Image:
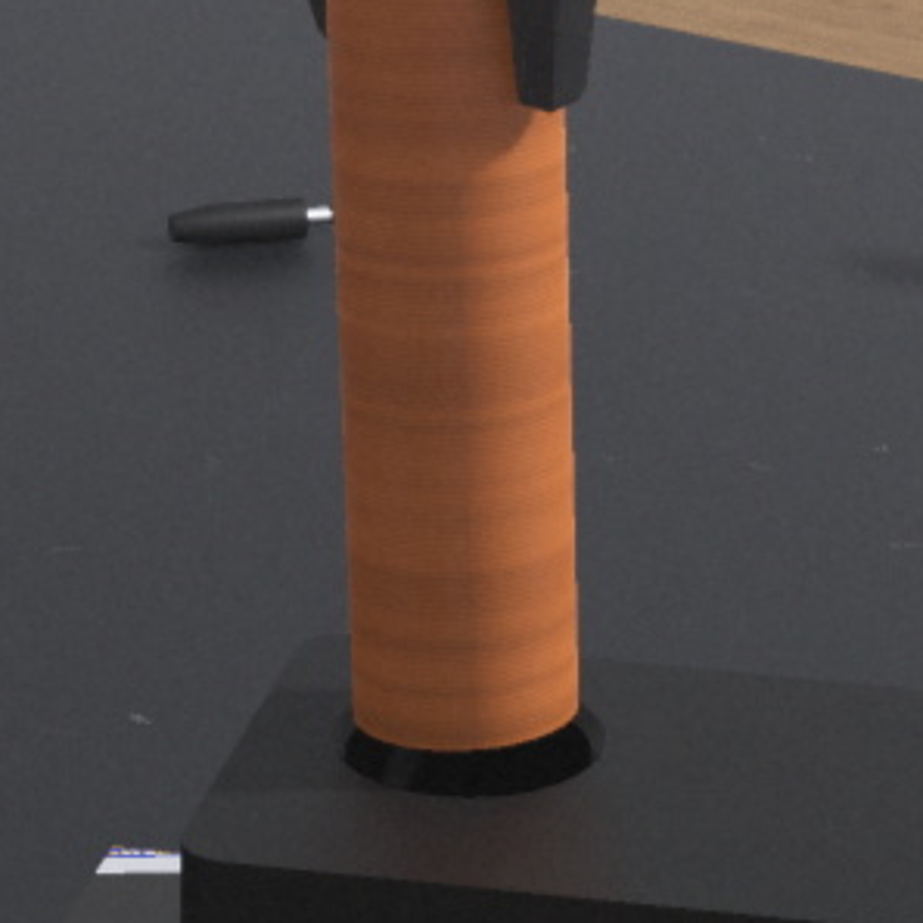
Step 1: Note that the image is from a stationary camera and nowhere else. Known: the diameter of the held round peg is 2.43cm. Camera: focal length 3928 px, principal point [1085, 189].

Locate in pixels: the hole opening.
[469, 735]
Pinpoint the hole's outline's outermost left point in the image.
[345, 734]
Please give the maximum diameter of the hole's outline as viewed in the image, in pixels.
246 px
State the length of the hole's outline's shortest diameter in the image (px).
107 px
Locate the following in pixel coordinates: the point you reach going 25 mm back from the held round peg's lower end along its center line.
[459, 489]
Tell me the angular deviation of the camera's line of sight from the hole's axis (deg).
64.2°
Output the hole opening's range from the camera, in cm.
43.8 cm
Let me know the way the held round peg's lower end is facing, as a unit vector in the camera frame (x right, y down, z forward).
[-0.01, 0.97, 0.25]
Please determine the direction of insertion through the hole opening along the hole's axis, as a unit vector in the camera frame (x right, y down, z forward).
[-0.08, 0.95, 0.30]
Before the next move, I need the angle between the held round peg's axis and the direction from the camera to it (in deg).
68.4°
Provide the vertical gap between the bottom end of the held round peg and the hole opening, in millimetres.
3.4 mm
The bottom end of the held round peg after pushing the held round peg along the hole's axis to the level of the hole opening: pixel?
[465, 735]
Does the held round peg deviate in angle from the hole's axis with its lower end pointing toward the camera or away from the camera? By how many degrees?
Toward, 3.8°
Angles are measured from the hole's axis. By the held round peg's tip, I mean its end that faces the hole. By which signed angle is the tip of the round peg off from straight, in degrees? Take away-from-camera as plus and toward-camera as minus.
-3.8°
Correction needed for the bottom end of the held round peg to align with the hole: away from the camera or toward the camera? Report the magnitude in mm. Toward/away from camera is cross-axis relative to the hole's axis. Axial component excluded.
0.0 mm
